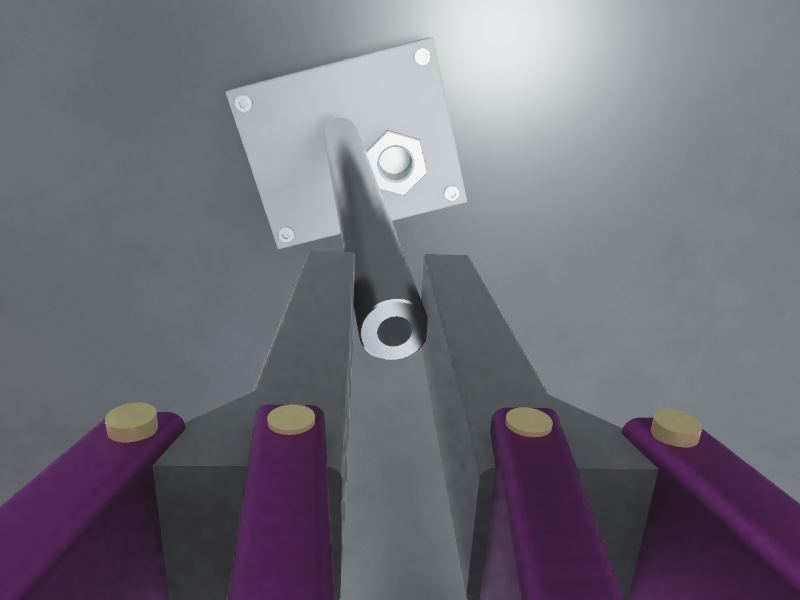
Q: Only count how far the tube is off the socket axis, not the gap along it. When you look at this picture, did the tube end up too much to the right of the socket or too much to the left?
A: left
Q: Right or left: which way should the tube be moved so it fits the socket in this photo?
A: right
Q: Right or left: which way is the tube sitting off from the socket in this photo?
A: left
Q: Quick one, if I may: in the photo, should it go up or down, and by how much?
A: Down, 12.7 mm
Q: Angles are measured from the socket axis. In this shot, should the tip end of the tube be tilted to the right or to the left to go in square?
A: It should be tilted to the right.
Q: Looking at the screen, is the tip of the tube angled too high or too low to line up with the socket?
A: Too high
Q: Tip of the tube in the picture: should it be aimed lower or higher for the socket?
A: lower
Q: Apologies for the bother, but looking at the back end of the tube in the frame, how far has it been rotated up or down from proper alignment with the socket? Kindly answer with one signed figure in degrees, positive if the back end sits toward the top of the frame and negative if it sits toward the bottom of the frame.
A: -7°
